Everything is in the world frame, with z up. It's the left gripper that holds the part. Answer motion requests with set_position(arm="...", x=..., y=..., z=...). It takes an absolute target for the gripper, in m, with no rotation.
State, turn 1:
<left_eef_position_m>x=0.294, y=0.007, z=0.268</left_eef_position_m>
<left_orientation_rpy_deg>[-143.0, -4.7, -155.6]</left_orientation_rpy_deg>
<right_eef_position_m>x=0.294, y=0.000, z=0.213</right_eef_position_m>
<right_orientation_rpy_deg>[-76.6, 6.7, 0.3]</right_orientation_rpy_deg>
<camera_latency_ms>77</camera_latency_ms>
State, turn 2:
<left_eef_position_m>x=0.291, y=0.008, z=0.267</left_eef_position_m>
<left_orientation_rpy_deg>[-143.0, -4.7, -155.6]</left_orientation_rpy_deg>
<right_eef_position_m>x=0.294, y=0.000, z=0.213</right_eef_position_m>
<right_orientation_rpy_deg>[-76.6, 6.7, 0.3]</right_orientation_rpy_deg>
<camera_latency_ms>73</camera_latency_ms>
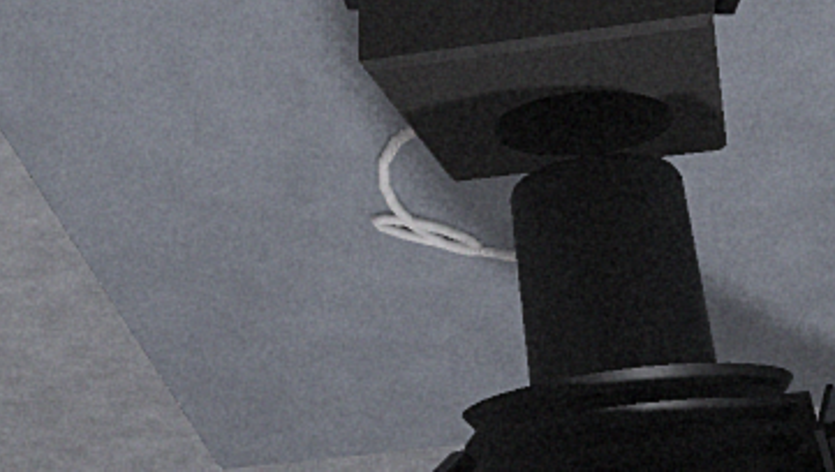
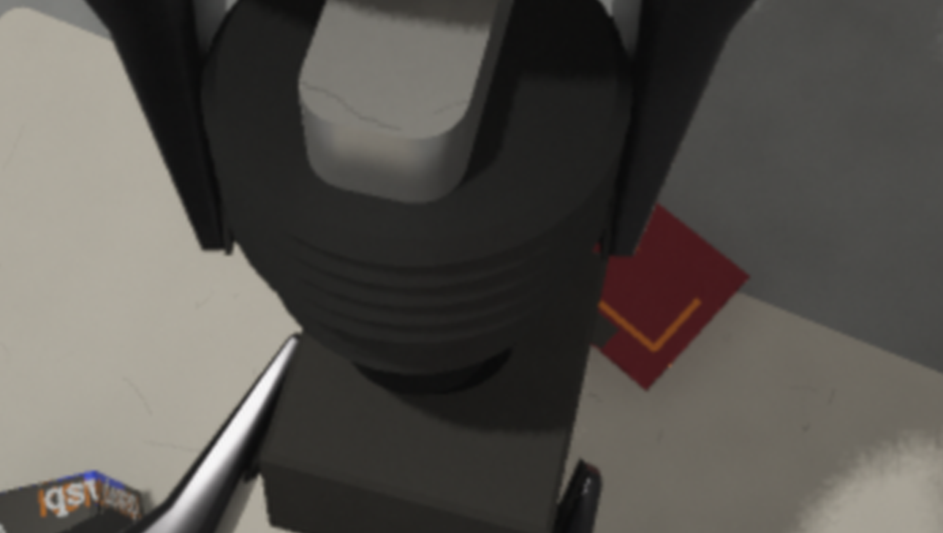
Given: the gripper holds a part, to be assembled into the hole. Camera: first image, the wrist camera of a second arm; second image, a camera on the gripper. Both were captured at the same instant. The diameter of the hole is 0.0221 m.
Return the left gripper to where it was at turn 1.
set_position(arm="left", x=0.294, y=0.007, z=0.268)
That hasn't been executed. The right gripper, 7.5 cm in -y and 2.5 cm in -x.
set_position(arm="right", x=0.269, y=-0.075, z=0.213)
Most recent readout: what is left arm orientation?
[-143.0, -4.7, -155.6]
